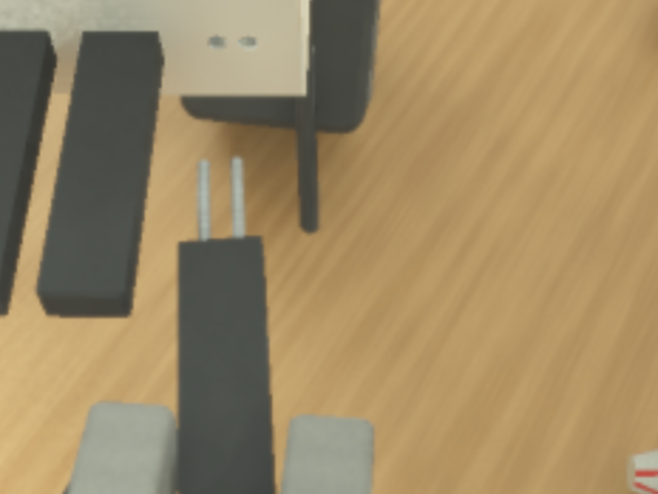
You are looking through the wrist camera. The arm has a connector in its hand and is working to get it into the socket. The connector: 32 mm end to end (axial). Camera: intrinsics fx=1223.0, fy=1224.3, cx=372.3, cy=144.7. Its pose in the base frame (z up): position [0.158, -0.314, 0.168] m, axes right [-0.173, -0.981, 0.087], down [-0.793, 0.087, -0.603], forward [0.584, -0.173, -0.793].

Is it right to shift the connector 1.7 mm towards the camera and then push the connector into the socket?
Not yet. Tilt the connector's tail end 5.3° left, pivoting on its tip. Then make that move, and slide it straight in.
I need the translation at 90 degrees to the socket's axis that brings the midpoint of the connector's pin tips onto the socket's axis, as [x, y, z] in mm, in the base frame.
[-0.1, -0.3, 1.7]
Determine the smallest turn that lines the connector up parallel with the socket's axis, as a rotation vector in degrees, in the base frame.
[0, 0, -5]
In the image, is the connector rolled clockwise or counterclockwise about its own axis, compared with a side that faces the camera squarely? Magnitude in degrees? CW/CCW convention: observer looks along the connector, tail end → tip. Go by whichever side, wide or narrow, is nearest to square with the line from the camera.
counterclockwise, 4.5°
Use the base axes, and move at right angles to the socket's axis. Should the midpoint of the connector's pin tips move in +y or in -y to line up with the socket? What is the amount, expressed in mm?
-y, 0.3 mm
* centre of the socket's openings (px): (232, 42)
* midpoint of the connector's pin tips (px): (219, 162)
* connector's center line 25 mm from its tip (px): (227, 476)
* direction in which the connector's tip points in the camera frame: [-0.09, -0.81, 0.58]
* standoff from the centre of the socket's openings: 10.6 mm
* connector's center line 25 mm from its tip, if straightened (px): (191, 478)
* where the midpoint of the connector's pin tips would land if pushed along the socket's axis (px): (229, 56)
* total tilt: 5.3°
